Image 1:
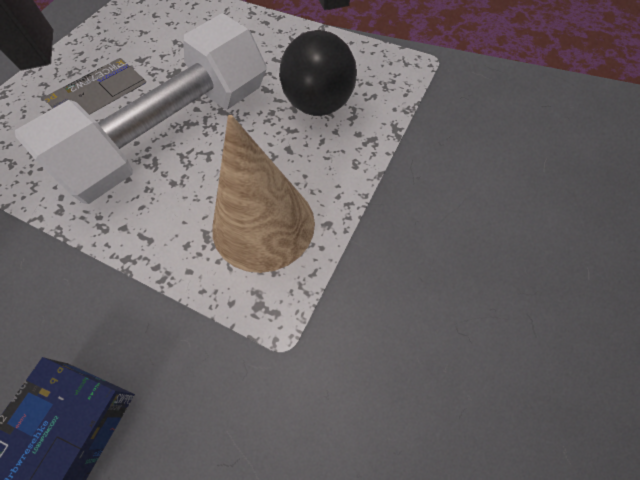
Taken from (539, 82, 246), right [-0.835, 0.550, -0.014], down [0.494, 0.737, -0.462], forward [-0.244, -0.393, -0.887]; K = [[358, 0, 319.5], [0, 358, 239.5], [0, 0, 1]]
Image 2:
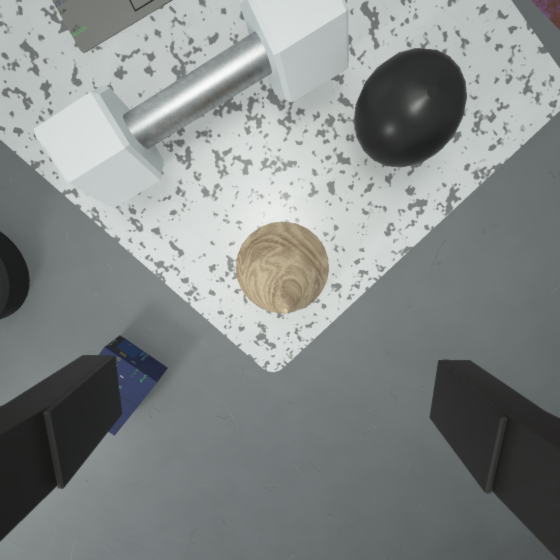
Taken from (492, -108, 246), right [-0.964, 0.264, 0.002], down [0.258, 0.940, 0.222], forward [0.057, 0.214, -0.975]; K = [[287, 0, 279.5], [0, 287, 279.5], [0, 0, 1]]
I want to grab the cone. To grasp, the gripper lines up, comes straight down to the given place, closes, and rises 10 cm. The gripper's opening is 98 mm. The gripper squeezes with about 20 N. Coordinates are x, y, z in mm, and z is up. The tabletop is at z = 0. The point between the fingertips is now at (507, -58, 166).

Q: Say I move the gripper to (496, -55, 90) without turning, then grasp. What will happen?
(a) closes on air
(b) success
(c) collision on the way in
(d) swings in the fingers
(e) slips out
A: b
